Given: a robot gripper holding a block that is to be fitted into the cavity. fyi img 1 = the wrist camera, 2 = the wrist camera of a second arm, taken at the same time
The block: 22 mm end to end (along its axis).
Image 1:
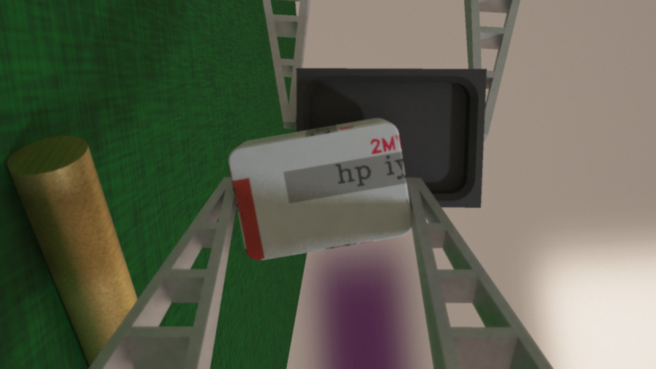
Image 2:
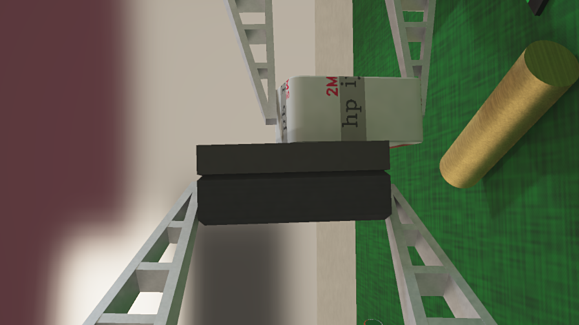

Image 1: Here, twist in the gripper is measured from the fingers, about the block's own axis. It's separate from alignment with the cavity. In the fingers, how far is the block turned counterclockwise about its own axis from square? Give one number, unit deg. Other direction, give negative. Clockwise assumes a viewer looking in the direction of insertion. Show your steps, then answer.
Across its leading end, its midline runs from (247, 193) to (394, 168)
Square in the fingers, that would run from (246, 180) to (395, 181)
So it's rolled about 10° counterclockwise
=> 10

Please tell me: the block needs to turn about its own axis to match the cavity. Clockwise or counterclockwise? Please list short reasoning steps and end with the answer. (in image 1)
Across its leading end, its midline runs from (247, 193) to (394, 168)
Matched to the cavity, that would run from (246, 180) to (395, 181)
So it's rolled about 10° counterclockwise
=> Clockwise

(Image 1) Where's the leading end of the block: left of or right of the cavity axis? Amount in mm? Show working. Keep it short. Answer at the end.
Leading end at (321, 180), cavity at (390, 139)
Gap along the axis ≈ 1.0 mm
Pushed straight in, it lands at (321, 180)
Its miss has a component of 68.9 px left
Scale that way ≈ 3.23 px/mm
Offset = 68.9 / 3.23 = 21.3 mm
=> Left, 21.3 mm

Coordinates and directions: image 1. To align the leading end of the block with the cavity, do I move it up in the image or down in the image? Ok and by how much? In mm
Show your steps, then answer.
Leading end at (321, 180), cavity at (390, 139)
Gap along the axis ≈ 1.0 mm
Pushed straight in, it lands at (321, 180)
Its miss has a component of 41.1 px down in the image
Scale that way ≈ 3.21 px/mm
Offset = 41.1 / 3.21 = 12.8 mm
=> Up, 12.8 mm
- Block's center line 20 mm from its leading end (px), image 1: (320, 191)
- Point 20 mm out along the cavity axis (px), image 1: (397, 144)
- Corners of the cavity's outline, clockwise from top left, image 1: (310, 82), (472, 82), (468, 194), (310, 194)
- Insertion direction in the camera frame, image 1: [-0.01, -0.15, 0.99]
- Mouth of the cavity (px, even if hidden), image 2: (289, 148)
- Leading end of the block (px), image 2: (346, 146)
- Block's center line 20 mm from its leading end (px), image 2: (344, 91)
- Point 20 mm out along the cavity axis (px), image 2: (288, 89)
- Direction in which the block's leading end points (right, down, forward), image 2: [0.03, 1.00, -0.05]
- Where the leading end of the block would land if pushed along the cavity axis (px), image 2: (346, 149)

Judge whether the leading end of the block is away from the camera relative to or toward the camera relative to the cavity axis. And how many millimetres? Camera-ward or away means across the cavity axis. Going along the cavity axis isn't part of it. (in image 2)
Away, 15.0 mm

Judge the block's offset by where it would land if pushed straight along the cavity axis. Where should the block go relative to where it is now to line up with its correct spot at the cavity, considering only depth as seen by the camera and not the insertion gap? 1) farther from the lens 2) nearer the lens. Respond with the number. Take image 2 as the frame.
2
